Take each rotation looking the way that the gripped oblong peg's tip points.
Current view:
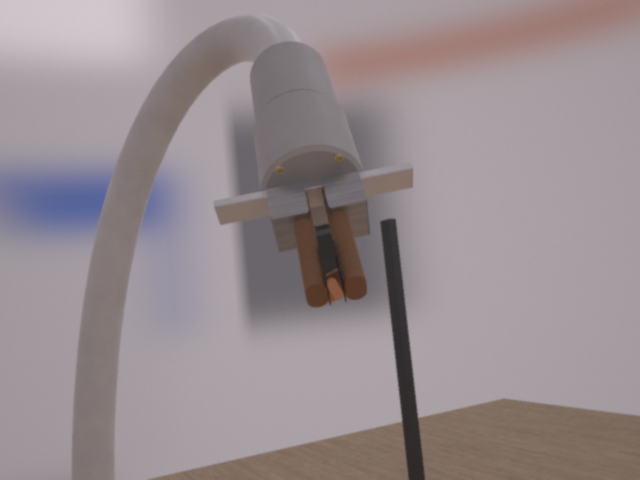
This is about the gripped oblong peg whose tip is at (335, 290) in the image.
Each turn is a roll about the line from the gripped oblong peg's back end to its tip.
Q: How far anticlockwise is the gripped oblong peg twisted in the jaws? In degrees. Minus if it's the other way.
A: -18
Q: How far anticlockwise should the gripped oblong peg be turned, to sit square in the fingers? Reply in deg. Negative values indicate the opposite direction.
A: 18
